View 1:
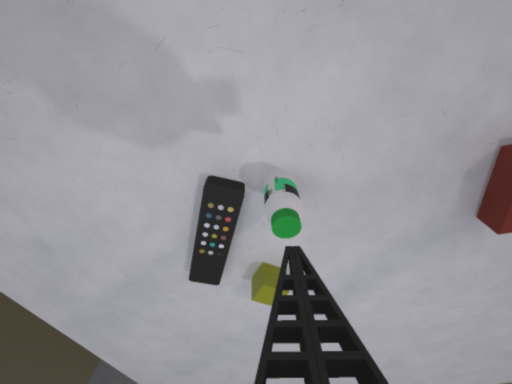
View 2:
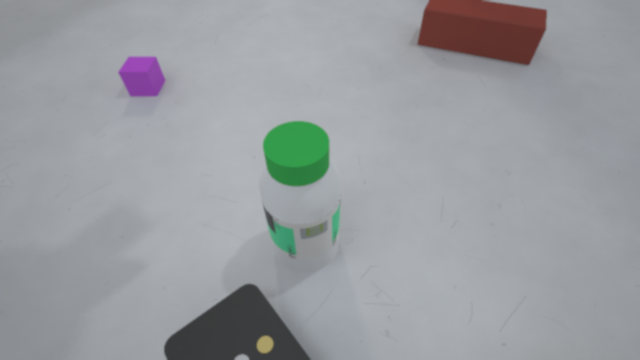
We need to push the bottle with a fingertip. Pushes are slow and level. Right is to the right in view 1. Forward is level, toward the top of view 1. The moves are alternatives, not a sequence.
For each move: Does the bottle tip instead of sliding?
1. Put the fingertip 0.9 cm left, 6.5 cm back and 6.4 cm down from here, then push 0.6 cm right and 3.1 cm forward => Yes.
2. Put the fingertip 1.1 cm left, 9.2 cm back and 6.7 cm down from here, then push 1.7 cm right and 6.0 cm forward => Yes.
